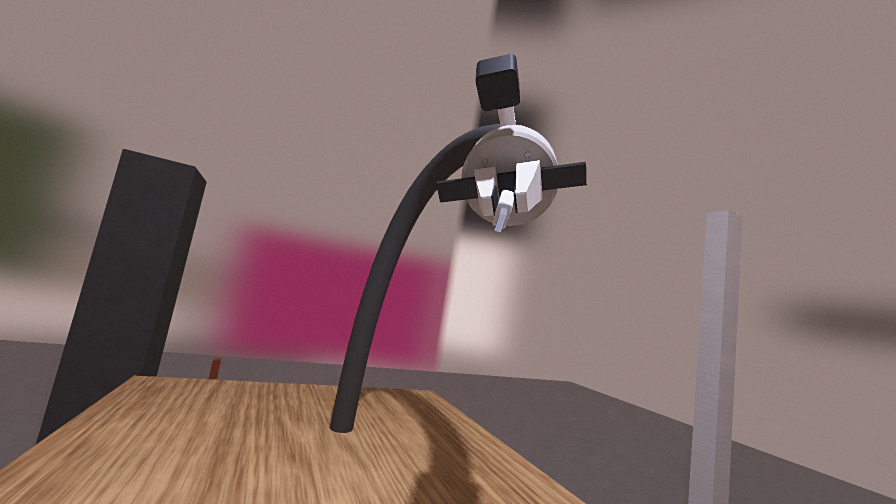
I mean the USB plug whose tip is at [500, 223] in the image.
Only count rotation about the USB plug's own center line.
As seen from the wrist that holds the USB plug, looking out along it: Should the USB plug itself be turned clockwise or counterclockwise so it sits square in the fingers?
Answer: Clockwise
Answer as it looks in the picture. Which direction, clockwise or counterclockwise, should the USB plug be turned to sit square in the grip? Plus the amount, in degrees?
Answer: Counterclockwise, 24 deg
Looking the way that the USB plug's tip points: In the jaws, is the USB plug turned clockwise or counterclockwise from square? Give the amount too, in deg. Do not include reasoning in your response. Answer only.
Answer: Counterclockwise, 24 deg
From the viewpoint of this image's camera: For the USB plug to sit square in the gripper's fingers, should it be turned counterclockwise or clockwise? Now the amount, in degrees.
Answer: Counterclockwise, 24 deg
